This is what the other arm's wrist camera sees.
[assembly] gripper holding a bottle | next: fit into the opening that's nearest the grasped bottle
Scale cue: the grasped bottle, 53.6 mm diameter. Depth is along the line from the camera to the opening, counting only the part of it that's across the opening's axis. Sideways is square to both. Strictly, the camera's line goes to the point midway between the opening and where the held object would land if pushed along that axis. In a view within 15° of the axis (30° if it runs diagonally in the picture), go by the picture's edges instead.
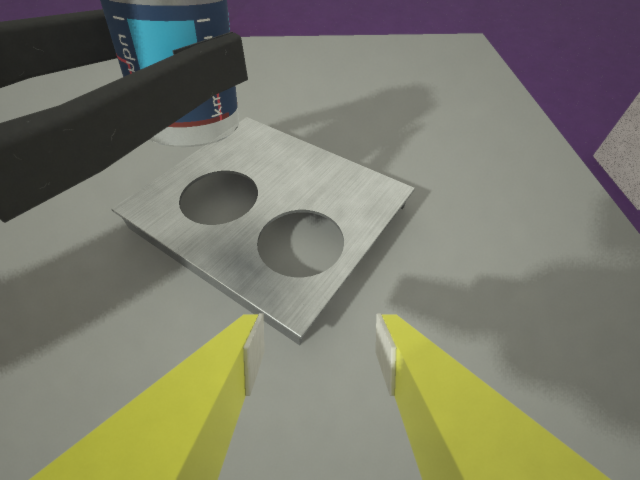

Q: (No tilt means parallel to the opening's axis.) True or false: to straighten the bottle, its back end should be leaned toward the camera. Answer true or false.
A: true
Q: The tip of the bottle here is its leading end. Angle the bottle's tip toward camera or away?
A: away
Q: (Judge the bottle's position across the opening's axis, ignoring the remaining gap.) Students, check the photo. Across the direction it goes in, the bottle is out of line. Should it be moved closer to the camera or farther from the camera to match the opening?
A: Farther
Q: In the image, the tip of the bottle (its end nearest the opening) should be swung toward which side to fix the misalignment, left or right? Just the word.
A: right
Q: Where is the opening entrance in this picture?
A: (219, 195)
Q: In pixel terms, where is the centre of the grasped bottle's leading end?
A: (191, 126)
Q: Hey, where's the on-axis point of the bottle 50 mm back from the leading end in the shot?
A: (171, 25)
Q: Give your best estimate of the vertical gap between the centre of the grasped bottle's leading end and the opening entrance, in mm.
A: 59.3 mm
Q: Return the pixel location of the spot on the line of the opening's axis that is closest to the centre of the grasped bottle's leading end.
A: (195, 121)
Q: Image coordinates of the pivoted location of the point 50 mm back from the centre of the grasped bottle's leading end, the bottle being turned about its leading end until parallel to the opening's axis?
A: (160, 30)
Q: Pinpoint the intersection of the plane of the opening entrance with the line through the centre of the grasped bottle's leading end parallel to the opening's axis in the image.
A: (215, 201)
